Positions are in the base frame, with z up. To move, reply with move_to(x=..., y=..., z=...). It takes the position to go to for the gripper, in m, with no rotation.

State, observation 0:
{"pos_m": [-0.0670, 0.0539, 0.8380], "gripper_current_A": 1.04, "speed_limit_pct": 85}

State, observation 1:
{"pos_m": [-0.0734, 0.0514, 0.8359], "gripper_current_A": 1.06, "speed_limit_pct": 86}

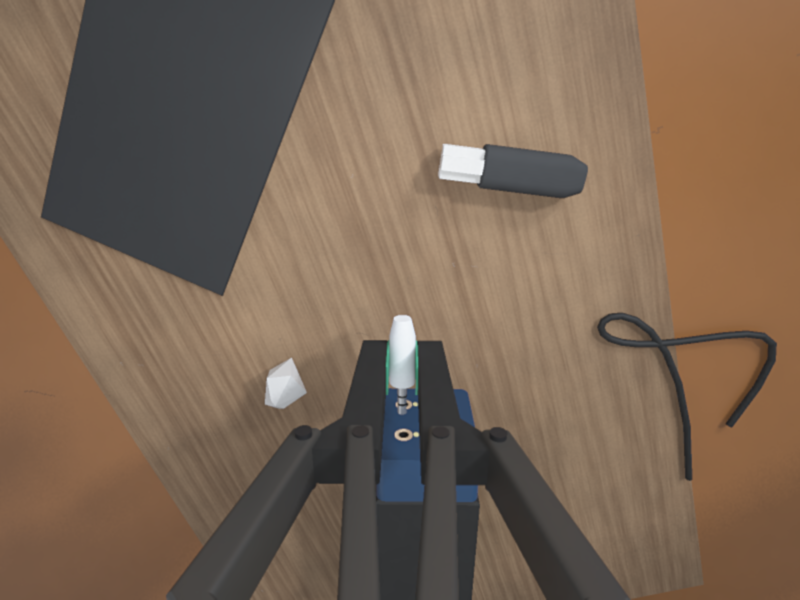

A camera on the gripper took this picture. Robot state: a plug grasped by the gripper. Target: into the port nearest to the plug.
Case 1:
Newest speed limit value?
86%
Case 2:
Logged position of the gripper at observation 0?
[-0.0670, 0.0539, 0.8380]
